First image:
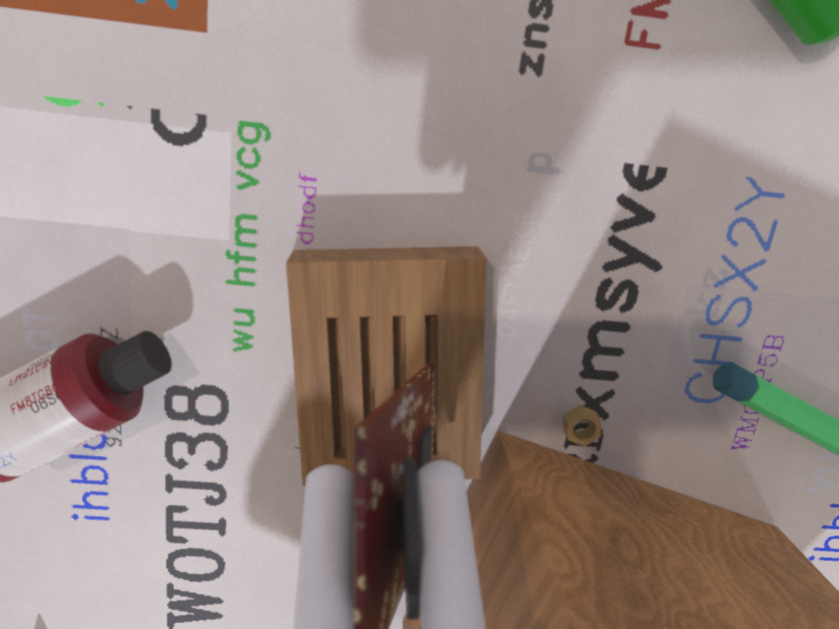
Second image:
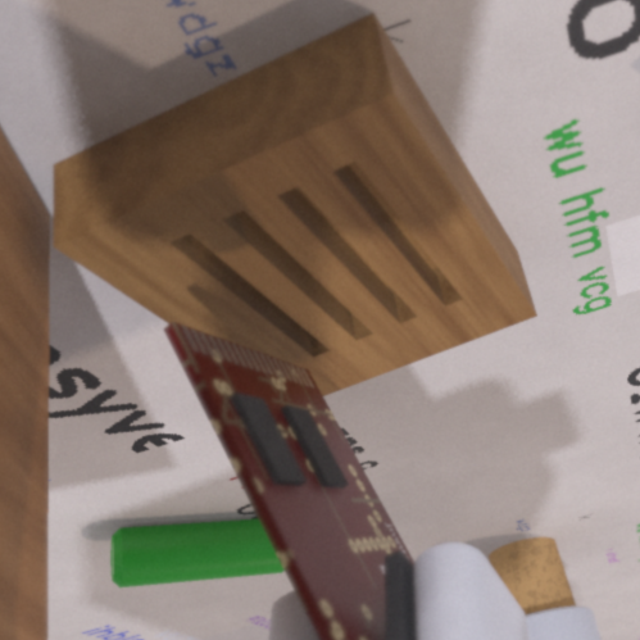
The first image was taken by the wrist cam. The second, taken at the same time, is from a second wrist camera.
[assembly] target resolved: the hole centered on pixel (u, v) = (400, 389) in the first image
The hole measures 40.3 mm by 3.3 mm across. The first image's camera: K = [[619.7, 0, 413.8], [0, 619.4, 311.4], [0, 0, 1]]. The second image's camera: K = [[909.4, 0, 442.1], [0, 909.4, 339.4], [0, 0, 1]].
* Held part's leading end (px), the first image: (430, 441)
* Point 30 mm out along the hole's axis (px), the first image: (405, 449)
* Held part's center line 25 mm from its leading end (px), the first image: (411, 473)
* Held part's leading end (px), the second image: (245, 351)
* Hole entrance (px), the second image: (307, 283)
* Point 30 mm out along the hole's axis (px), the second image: (337, 468)
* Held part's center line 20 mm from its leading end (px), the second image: (312, 477)
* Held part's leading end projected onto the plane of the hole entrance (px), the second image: (236, 275)
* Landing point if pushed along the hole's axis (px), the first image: (426, 416)
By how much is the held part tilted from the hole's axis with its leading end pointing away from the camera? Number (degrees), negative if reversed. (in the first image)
17
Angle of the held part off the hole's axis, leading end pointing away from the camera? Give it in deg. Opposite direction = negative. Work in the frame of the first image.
17
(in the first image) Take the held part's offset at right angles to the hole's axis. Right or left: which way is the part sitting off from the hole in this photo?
right
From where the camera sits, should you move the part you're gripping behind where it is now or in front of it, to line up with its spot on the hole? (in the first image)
In front
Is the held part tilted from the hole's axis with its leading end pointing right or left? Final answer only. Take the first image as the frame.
Right
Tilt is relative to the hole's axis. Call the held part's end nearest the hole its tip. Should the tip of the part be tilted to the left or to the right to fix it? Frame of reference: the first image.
The tip should be tilted to the left.
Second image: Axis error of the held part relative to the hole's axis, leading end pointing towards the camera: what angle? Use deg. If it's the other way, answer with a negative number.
8
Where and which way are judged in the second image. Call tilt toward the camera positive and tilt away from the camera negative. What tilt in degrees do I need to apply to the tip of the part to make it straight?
-8°
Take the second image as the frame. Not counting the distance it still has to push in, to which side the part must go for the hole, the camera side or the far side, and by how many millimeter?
To the far side, 4.4 mm.
